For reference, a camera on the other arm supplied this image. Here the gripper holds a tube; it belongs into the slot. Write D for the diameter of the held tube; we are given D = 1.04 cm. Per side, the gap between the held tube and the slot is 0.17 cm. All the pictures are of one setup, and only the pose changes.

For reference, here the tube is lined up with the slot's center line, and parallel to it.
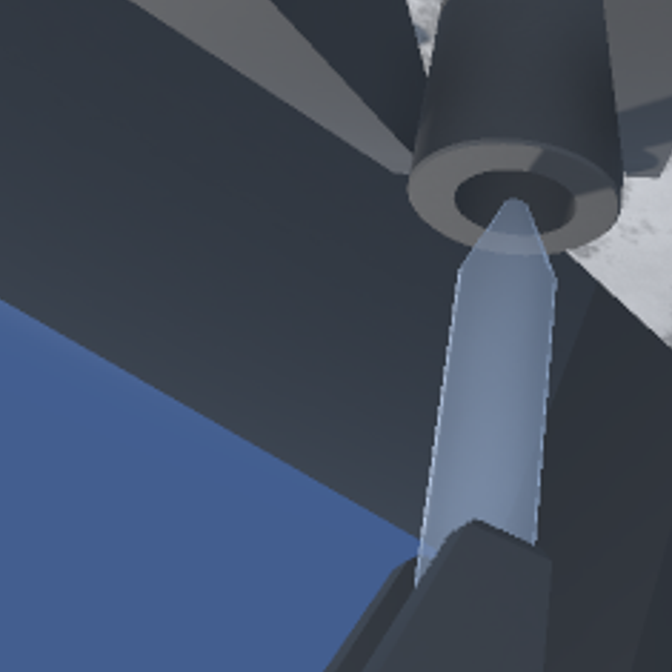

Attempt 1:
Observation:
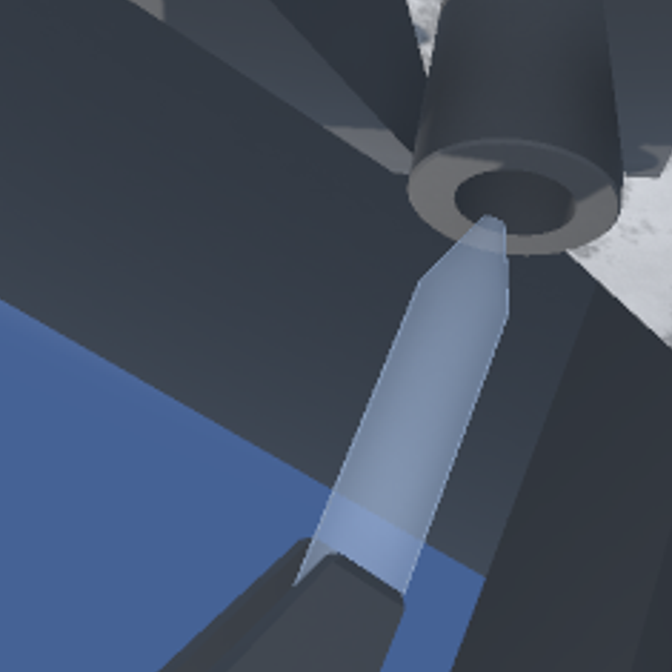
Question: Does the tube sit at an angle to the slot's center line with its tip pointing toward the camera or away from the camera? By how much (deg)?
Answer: 15.0° toward
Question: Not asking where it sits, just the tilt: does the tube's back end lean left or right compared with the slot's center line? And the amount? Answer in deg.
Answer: 13.8° left
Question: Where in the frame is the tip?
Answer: (494, 220)
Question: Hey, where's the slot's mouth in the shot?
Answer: (515, 204)
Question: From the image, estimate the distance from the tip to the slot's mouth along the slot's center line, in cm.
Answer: 0.1

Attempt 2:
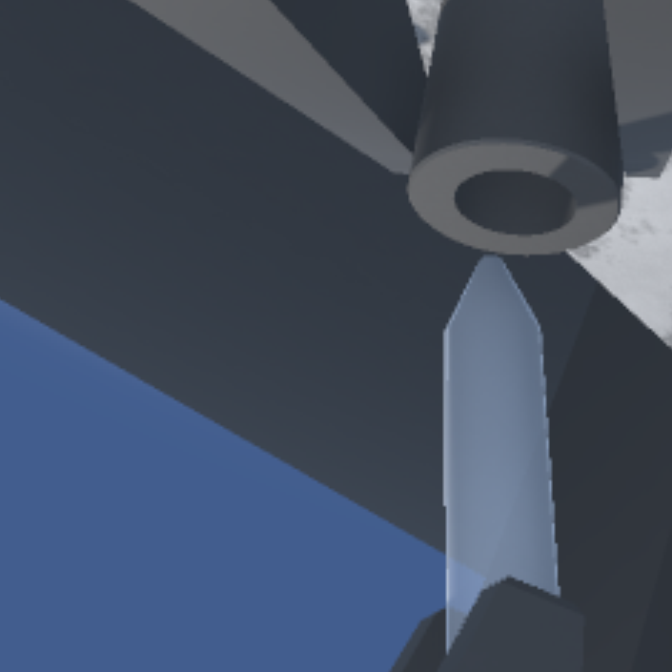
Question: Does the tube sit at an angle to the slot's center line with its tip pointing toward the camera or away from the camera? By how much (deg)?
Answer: 3.4° away
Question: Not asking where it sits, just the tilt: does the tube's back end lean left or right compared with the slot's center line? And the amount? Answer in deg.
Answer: 7.6° right
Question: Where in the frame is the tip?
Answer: (490, 261)
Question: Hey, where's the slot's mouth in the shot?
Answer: (515, 204)
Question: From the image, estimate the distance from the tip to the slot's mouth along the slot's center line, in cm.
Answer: 0.4

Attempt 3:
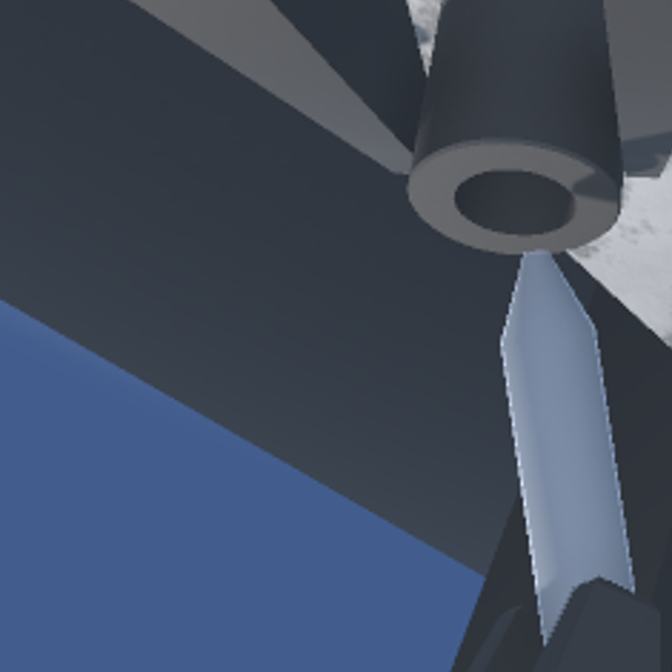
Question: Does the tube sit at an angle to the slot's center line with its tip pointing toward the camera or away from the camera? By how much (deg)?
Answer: 27.5° toward
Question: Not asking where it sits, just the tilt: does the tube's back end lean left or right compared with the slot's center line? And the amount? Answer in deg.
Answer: 14.0° right
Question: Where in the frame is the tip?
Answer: (535, 251)
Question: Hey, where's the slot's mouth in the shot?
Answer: (515, 204)
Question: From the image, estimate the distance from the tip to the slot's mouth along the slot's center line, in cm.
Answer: 0.5

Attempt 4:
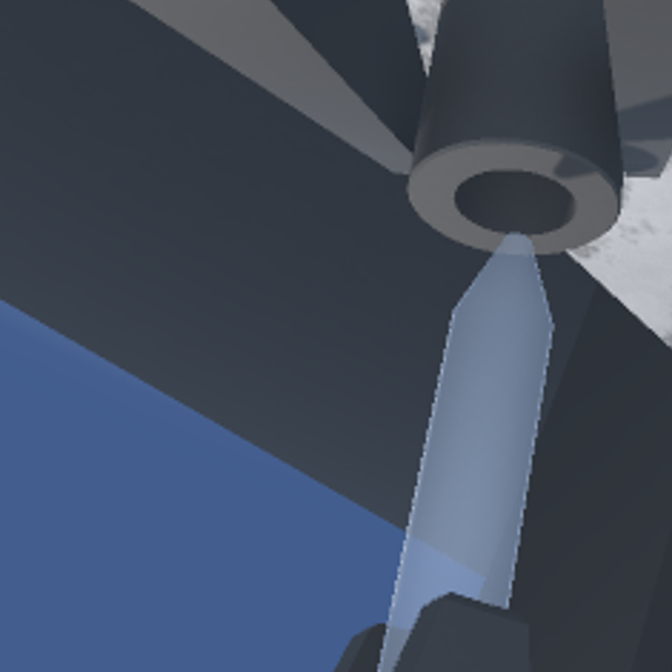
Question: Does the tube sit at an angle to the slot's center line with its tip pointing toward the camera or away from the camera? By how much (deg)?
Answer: 7.5° toward
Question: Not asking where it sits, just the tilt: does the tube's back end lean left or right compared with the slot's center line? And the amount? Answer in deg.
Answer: 4.0° left
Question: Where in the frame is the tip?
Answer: (518, 238)
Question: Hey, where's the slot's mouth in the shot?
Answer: (515, 204)
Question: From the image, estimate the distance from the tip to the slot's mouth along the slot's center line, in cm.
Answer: 0.6

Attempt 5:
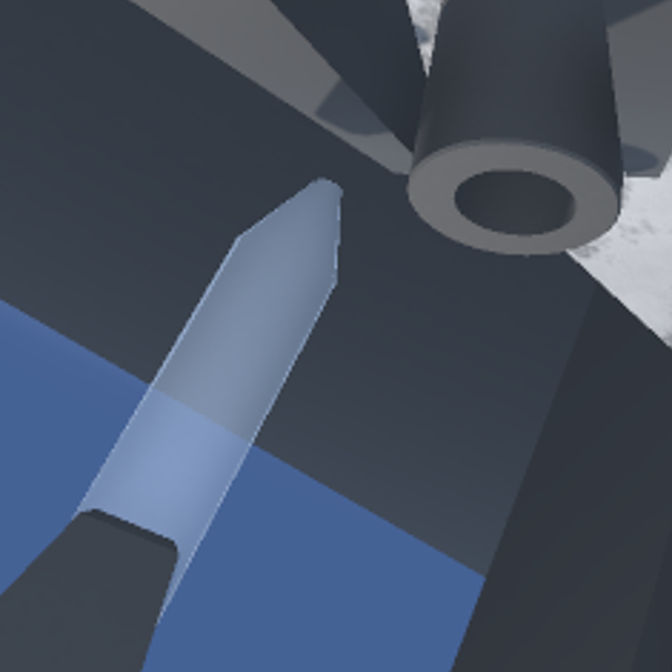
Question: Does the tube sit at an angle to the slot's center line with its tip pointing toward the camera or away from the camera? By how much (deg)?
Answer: 9.8° toward
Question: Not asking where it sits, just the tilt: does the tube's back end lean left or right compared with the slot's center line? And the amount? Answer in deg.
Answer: 15.3° left
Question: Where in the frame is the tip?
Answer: (329, 184)
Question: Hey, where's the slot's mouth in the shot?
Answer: (515, 204)
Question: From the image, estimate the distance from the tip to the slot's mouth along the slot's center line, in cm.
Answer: 0.2

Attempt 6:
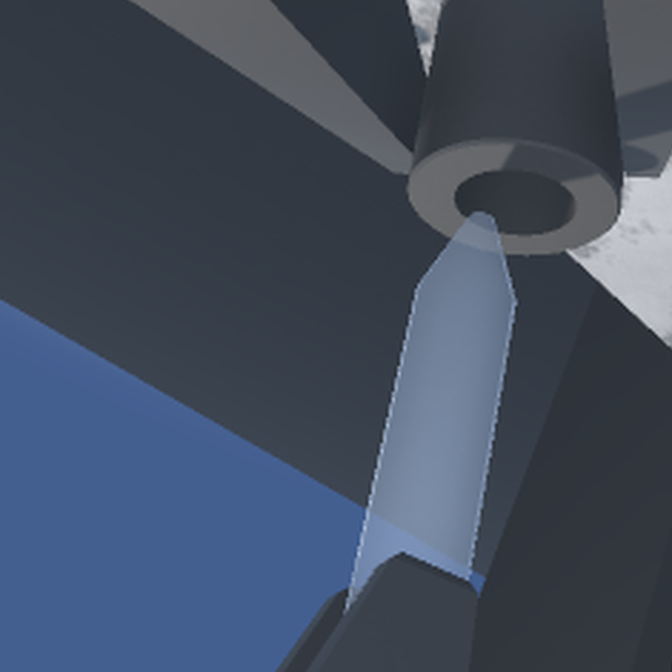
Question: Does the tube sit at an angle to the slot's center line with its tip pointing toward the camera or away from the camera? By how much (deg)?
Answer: 6.0° toward
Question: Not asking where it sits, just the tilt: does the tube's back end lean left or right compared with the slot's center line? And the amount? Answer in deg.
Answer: 3.3° left
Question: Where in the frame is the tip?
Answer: (482, 217)
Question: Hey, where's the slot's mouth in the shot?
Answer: (515, 204)
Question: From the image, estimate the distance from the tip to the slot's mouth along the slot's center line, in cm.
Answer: 0.3

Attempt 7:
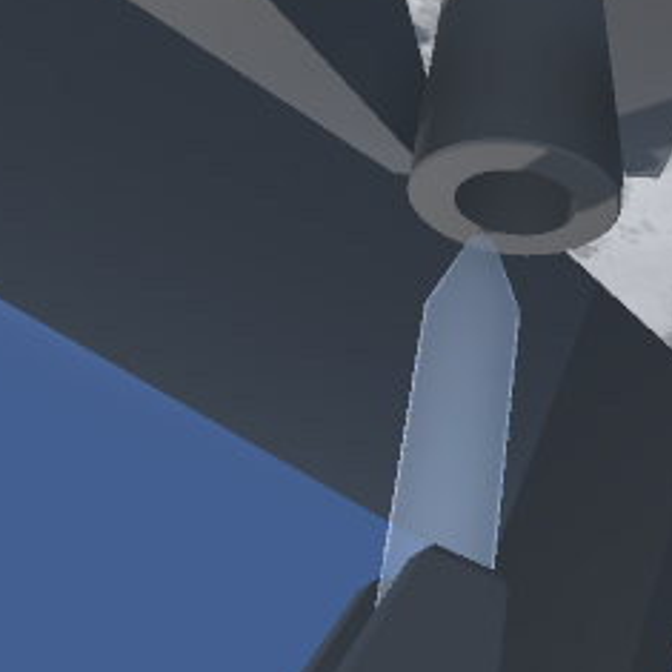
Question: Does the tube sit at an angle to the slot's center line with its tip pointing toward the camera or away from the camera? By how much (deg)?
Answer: 2.2° away
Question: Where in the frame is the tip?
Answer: (481, 240)
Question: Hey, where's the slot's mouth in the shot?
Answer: (515, 204)
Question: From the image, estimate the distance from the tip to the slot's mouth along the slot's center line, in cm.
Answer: 0.1
